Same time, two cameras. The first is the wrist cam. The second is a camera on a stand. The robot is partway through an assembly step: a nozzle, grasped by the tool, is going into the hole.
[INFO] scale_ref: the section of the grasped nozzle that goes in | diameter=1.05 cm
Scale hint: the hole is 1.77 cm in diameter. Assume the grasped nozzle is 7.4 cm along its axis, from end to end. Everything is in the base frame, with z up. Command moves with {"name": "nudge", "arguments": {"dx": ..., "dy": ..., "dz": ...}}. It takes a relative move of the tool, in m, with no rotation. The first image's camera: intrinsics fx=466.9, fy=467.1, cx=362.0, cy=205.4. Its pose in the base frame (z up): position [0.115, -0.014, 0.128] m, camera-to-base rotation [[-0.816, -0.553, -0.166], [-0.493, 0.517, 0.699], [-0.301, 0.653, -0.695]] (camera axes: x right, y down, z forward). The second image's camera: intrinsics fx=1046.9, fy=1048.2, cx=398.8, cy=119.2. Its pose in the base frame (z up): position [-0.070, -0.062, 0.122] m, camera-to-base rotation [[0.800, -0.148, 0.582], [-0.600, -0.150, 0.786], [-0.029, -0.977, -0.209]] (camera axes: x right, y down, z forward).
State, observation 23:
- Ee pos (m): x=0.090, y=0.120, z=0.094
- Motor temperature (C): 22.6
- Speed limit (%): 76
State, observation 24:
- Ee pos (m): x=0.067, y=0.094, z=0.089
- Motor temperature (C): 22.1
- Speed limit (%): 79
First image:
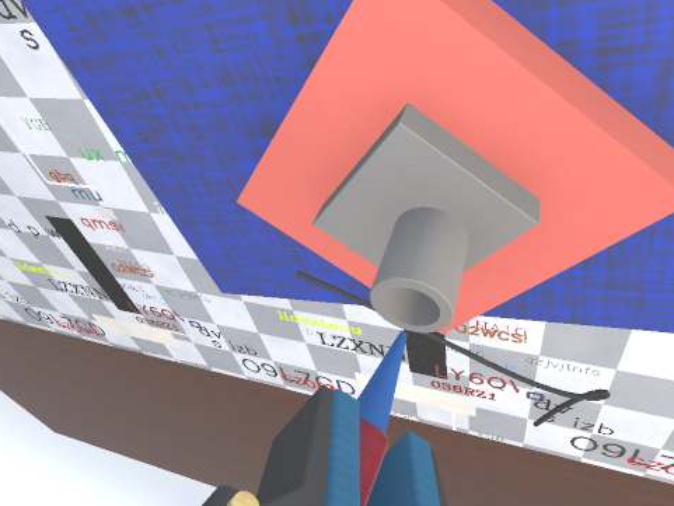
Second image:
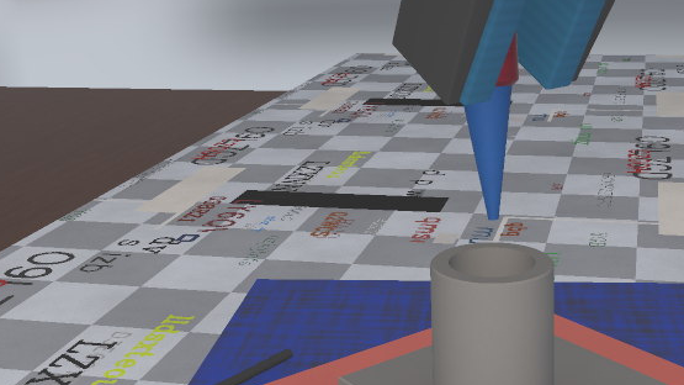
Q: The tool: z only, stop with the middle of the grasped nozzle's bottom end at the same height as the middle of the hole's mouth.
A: {"name": "nudge", "arguments": {"dx": 0.000, "dy": 0.000, "dz": -0.009}}
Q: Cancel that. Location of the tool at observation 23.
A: x=0.090, y=0.120, z=0.094
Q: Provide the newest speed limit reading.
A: 79%
